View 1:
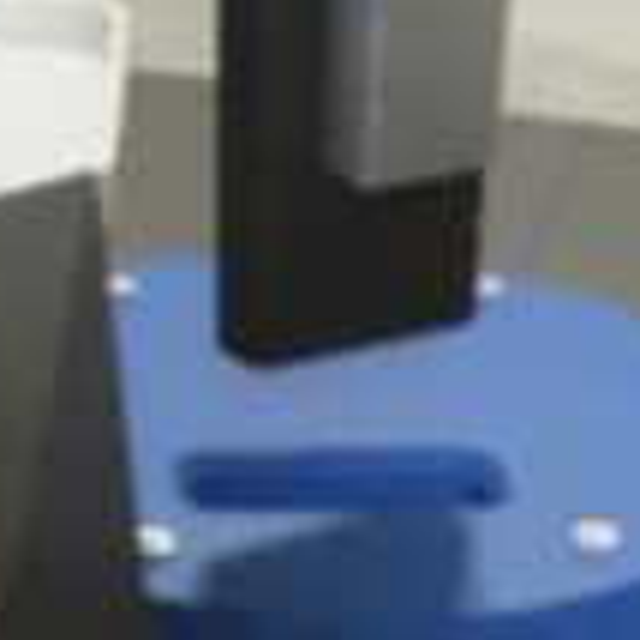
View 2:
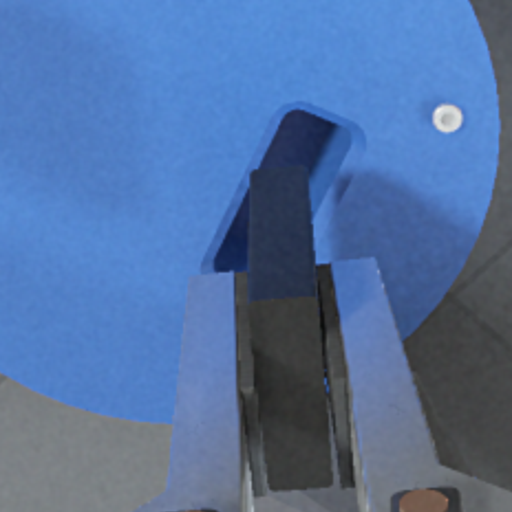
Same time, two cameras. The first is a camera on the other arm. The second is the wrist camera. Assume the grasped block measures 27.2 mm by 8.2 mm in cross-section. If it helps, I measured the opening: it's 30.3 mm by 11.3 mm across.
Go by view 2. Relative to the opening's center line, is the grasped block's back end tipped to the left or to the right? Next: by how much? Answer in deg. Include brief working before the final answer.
Leading end at [286, 255]
30 mm back along its center line: [290, 361]
If it were straight, that would be at [298, 363]
The difference has a component of 7.1 px to the left
At about 8.01 px/mm, that's 7.1 / 8.01 = 0.9 mm
Its back end leans asin(0.9 / 30) = 2° that way, so its leading end points to the right
So: left, 2°
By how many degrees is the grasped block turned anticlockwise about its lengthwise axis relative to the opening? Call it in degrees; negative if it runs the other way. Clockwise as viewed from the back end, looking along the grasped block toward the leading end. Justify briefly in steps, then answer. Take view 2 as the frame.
Across its leading end, its midline runs from [258, 257] to [315, 252]
Matched to the opening, that would run from [260, 244] to [312, 265]
So it's rolled about 30° anticlockwise
So: 30
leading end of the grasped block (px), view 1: [347, 335]
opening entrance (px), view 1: [341, 479]
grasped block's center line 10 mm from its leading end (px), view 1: [351, 235]
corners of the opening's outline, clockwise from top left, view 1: [188, 457], [478, 454], [497, 501], [196, 505]
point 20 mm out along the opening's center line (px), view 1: [349, 289]
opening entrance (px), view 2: [281, 209]
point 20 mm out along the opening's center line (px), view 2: [287, 270]
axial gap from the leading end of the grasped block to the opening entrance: 15.4 mm
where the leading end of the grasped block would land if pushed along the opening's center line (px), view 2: [281, 209]
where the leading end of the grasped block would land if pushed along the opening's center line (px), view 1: [342, 479]
